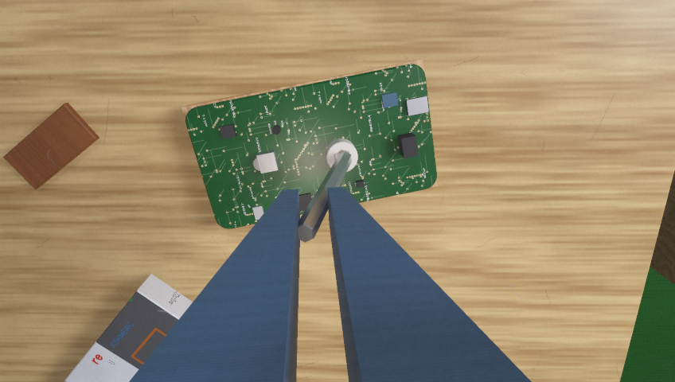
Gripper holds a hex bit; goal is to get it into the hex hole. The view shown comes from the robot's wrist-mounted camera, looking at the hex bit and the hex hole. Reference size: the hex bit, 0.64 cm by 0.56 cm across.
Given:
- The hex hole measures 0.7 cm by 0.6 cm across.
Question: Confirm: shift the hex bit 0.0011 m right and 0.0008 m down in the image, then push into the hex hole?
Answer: Not yet. That move goes the wrong way. Swing the hex bit's rear end 15° right and 4° up in the image, pivoting on its tip. Turn it 9° counterclockwise, as seen from its rear end. Move the hex bit 0.0011 m left and 0.0008 m down in the image. Then guide it straight in.
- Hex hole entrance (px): [342, 157]
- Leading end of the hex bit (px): [345, 157]
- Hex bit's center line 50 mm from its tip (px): [321, 202]
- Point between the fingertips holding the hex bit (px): [313, 204]
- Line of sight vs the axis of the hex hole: 14°
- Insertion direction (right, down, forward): [-0.07, -0.31, 0.95]

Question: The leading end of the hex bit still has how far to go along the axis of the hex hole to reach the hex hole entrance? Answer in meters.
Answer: Unclear when looking along the axis: probably 0.0000 to 0.0090 m. A side view would settle it.
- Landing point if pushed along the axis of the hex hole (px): [344, 155]
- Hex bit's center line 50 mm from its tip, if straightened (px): [358, 193]
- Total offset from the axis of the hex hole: 0.0014 m
